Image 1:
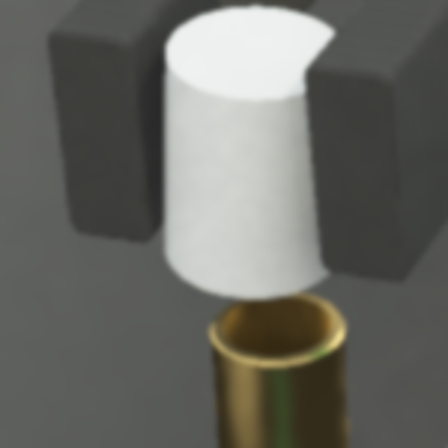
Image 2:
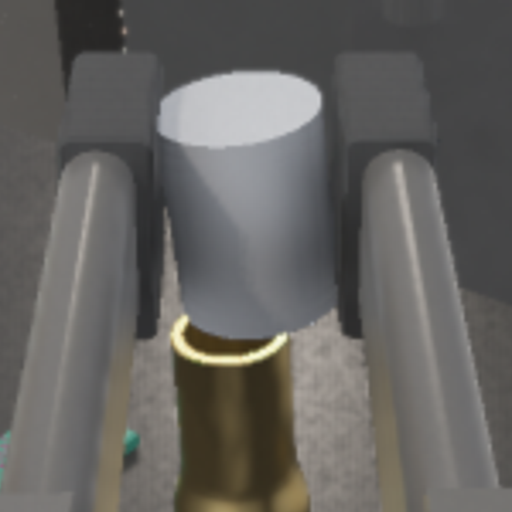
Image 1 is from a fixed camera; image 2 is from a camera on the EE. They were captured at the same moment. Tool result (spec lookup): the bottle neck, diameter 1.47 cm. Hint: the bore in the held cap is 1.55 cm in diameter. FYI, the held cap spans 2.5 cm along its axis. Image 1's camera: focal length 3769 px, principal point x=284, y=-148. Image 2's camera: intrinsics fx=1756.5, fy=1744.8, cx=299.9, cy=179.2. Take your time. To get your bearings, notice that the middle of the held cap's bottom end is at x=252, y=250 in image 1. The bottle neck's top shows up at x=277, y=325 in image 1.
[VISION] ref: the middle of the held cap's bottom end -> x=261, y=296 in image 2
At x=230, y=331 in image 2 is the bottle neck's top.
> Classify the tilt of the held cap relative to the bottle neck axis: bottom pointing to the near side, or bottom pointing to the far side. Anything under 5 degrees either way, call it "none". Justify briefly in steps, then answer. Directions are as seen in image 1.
Bottom at x=252, y=250
20 mm back along its center line: x=255, y=94
If it were straight, that would be at x=244, y=92
The difference has a component of 2.6 px to the near side
At about 4.62 px/mm, that's 2.6 / 4.62 = 0.6 mm
Its top leans asin(0.6 / 20) = 2° that way, so its bottom points to the far side
So: none
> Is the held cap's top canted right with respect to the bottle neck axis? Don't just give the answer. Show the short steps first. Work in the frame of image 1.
Bottom at x=252, y=250
20 mm back along its center line: x=255, y=94
If it were straight, that would be at x=244, y=92
The difference has a component of 10.9 px right
At about 9.32 px/mm, that's 10.9 / 9.32 = 1.2 mm
Its top leans asin(1.2 / 20) = 3° that way, so its bottom points left
So: yes
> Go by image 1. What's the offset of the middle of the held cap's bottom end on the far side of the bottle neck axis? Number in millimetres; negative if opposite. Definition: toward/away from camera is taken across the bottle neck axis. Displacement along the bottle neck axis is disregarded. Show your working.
Image 1: bottom at x=252, y=250, bottle neck at x=277, y=325
Image 2: bottom at x=261, y=296, bottle neck at x=230, y=331
Let g be the gap along the axis, d the offset away from image 1's camera, and s the offset to the right in image 1
s ≈ -2.3 mm
In image 1 it looks 8.3 mm out along the axis: 0.84 g + 0.55 d = 8.3
In image 2 it looks 3.8 mm out along the axis: 0.84 g - 0.5 d - 0.21 s = 3.8
Solving: g = 6.8 mm, d = 4.7 mm
So: 4.7
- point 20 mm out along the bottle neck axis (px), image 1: x=269, y=168
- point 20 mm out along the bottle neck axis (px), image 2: x=220, y=188
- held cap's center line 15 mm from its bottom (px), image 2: x=247, y=187
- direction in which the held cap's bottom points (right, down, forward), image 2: [0.10, 0.88, 0.47]
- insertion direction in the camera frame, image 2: [0.04, 0.88, 0.47]
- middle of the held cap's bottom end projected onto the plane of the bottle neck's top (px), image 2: x=264, y=344
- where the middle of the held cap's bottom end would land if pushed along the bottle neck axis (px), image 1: x=255, y=302
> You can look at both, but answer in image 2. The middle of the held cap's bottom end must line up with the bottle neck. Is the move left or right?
left
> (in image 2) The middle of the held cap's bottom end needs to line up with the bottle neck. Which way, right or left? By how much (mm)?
4.0 mm left
